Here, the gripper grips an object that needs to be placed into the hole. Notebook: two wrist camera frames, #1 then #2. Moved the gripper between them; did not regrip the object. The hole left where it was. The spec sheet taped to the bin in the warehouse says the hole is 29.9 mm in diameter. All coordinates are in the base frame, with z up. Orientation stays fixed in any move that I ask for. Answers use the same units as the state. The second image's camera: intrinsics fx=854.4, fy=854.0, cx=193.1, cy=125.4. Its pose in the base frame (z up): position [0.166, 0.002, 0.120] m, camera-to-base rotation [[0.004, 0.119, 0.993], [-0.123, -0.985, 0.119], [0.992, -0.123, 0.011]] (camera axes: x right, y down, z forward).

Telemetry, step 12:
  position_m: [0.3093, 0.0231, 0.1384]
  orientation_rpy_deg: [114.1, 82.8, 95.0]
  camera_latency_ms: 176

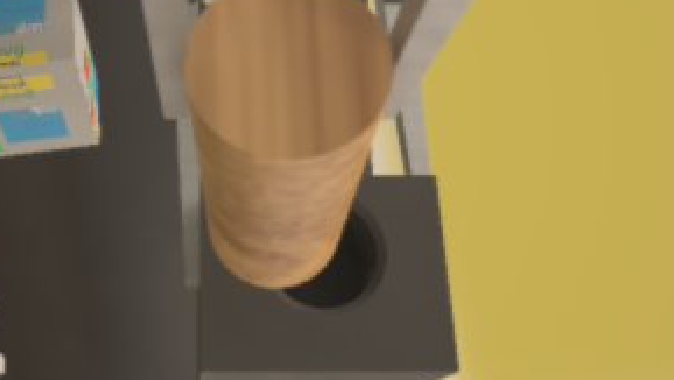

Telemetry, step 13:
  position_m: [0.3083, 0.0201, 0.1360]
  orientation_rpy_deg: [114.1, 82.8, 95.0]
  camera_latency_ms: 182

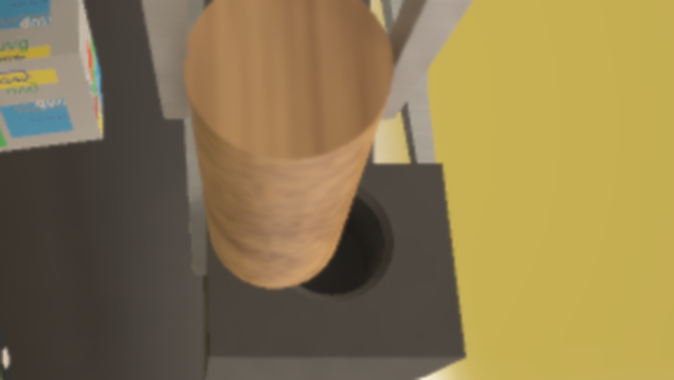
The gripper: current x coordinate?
0.3083 m
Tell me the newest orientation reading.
[114.1, 82.8, 95.0]
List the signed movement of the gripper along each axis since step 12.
[-0.0010, -0.0030, -0.0024]
